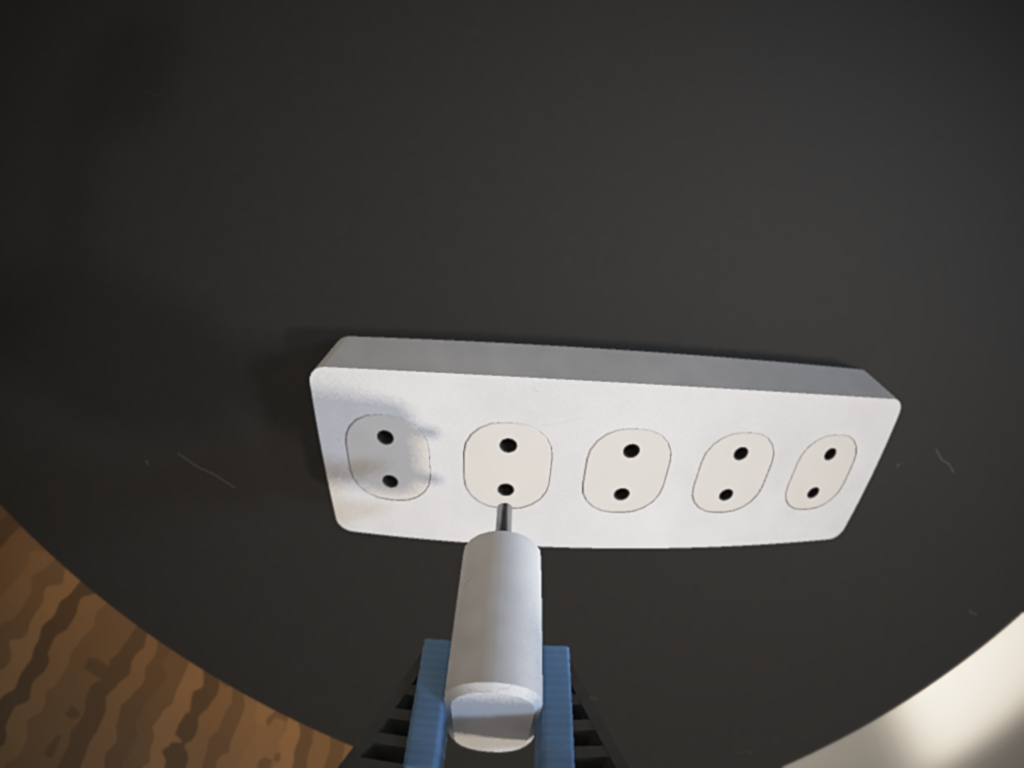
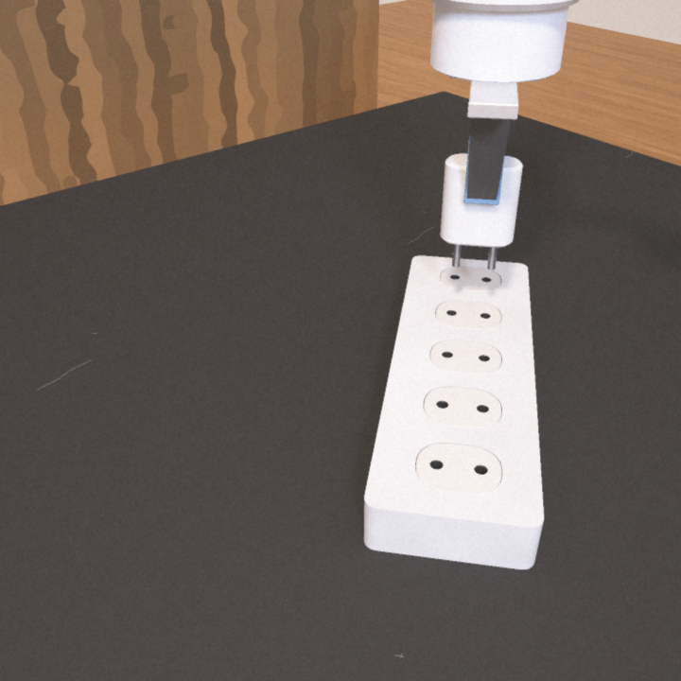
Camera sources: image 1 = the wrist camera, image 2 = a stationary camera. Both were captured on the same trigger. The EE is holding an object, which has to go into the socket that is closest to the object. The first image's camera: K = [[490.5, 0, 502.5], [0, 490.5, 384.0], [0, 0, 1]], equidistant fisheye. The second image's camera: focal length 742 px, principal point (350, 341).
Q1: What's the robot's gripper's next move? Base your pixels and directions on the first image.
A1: It's lined up and straight, so slide it straight in.
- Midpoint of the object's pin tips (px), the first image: (503, 531)
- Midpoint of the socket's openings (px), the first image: (507, 468)
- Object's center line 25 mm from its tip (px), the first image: (499, 599)
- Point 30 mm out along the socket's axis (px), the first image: (503, 530)
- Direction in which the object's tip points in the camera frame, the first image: [0.04, -0.47, 0.88]
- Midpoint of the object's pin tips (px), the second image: (473, 267)
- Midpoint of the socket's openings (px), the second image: (468, 314)
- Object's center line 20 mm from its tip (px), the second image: (476, 234)
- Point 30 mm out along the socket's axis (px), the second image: (473, 267)
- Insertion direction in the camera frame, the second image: [0.00, 0.82, 0.57]
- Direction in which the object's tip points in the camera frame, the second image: [0.01, 0.82, 0.57]
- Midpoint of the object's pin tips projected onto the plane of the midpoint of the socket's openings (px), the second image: (468, 314)
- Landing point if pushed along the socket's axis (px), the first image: (507, 468)
